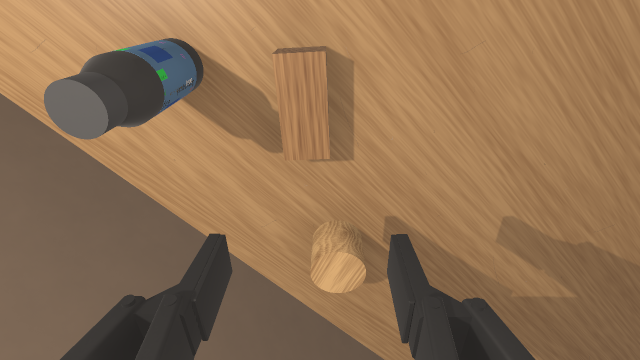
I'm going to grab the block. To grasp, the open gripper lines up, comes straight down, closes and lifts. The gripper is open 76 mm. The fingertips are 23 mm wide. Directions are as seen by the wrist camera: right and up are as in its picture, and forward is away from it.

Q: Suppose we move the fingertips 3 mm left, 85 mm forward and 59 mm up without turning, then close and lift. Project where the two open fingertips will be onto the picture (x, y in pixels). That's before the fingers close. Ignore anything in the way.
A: (257, 147) and (359, 146)

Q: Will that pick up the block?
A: No.

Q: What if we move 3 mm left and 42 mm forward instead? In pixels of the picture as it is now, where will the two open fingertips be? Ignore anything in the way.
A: (244, 237) and (369, 237)

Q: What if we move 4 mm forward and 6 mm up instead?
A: (231, 238) and (386, 239)
